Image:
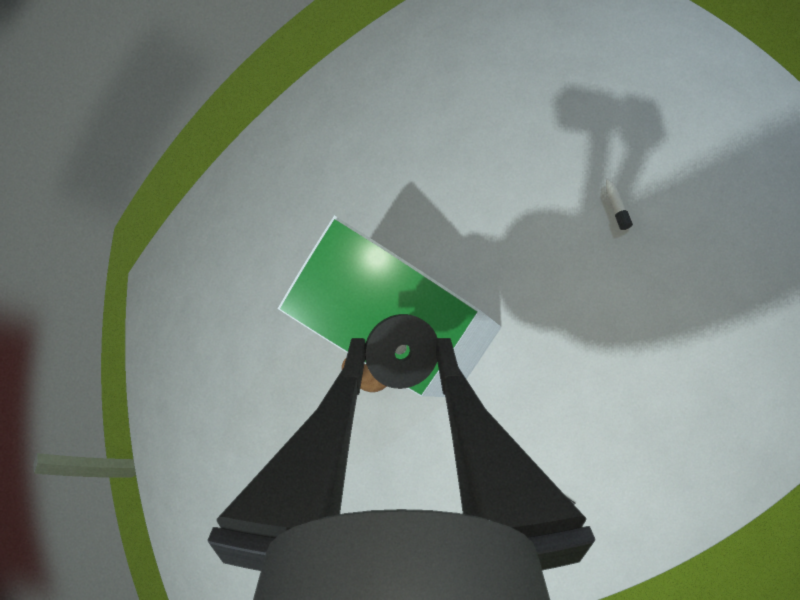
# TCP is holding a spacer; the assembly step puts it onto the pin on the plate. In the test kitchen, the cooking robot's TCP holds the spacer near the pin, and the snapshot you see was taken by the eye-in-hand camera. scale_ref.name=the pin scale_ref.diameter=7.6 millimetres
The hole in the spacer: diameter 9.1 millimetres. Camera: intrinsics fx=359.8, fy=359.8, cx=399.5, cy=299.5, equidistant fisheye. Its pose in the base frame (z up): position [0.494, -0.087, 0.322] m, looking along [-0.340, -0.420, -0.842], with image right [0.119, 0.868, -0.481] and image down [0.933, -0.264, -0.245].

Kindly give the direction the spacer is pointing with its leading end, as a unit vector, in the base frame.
[-0.49, -0.59, -0.64]
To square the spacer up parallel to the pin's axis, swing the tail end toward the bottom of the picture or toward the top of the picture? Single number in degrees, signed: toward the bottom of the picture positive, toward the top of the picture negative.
-1
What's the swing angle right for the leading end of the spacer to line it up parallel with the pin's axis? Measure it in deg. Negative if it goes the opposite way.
12
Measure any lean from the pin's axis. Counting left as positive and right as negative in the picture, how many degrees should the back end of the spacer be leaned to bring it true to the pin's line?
12°
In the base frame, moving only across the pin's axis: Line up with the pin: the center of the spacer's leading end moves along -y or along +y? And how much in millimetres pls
0.3 mm -y
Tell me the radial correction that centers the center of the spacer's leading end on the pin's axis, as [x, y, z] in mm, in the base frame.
[0.3, -0.3, 0.0]
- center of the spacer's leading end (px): (401, 350)
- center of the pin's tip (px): (399, 348)
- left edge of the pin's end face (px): (394, 348)
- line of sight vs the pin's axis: 15°
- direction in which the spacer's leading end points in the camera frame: [-0.26, -0.14, 0.95]
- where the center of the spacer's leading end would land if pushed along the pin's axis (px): (400, 347)
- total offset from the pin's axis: 0.4 mm
